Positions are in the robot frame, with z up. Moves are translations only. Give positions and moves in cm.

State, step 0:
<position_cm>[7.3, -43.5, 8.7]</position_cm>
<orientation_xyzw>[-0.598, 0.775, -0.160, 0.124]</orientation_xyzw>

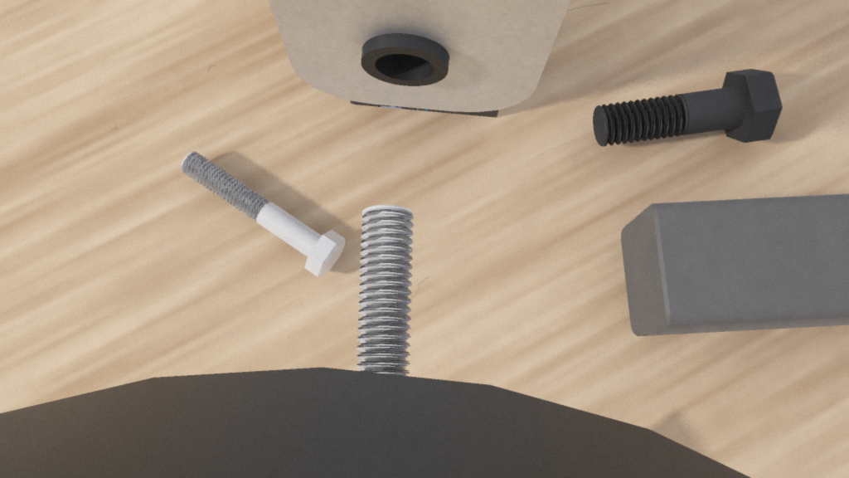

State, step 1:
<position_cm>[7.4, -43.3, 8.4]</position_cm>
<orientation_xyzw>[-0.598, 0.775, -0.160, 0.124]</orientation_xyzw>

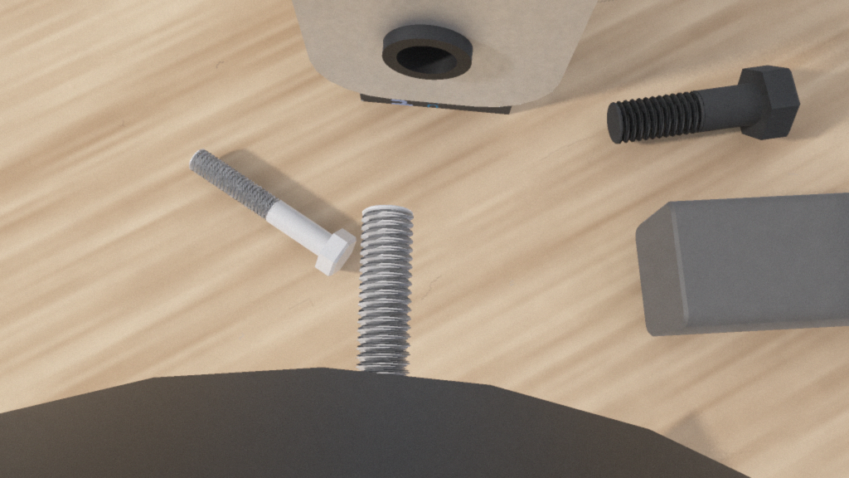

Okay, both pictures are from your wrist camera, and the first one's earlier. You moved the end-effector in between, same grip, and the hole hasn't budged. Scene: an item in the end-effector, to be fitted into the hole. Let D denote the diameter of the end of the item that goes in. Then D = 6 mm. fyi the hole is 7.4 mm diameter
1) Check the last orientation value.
[-0.598, 0.775, -0.160, 0.124]

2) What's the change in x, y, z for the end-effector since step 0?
[0.1, 0.2, -0.3]
